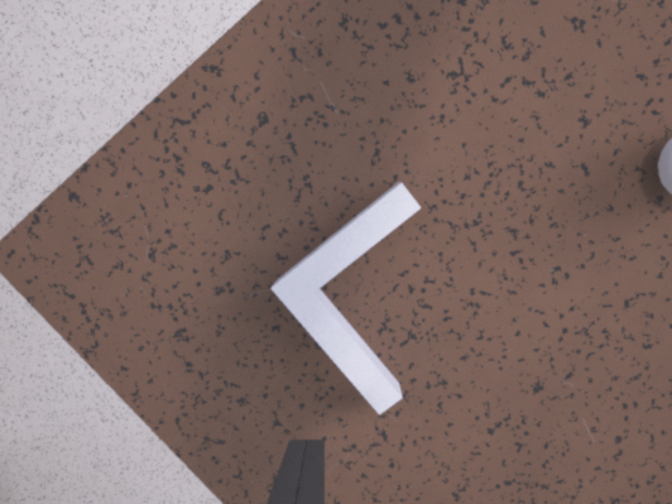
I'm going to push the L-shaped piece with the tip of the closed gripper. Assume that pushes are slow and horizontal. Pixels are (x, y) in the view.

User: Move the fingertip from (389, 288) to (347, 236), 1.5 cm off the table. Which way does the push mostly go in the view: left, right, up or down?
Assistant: up

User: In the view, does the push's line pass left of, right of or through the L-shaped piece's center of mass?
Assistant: Right of it

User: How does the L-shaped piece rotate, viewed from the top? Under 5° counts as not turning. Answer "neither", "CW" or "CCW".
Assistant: CCW
